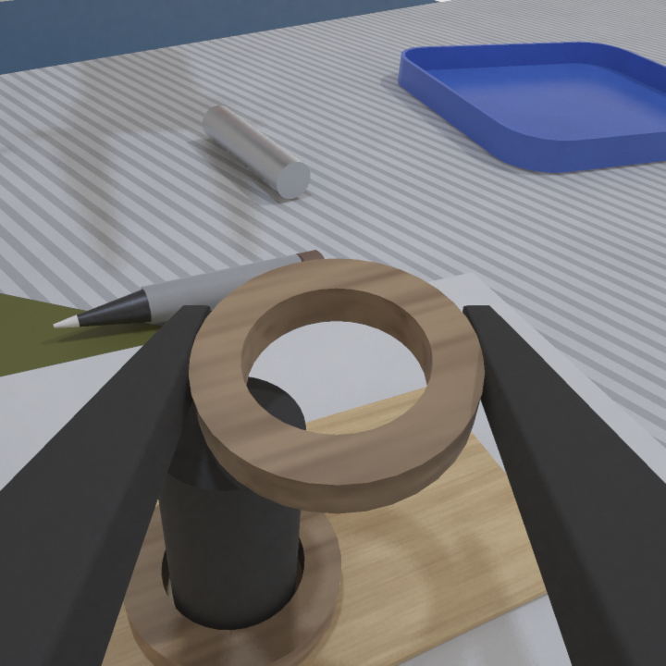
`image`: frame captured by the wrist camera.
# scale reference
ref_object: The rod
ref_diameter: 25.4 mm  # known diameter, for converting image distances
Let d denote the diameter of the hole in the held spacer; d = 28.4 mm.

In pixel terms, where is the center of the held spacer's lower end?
(336, 386)
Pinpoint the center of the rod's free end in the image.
(229, 427)
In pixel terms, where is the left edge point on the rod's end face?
(150, 426)
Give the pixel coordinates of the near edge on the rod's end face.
(221, 490)
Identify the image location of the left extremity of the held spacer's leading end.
(198, 390)
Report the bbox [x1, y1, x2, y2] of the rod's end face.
[149, 375, 306, 490]
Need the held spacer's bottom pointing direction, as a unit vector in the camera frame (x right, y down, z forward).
[0.00, 0.69, 0.72]
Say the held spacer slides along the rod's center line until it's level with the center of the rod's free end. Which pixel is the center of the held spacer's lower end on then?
(332, 430)
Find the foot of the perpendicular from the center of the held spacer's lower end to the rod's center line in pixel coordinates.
(227, 383)
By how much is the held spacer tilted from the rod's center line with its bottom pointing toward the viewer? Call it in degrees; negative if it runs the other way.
-8.2
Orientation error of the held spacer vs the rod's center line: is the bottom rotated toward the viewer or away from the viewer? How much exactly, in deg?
away, 8.2°
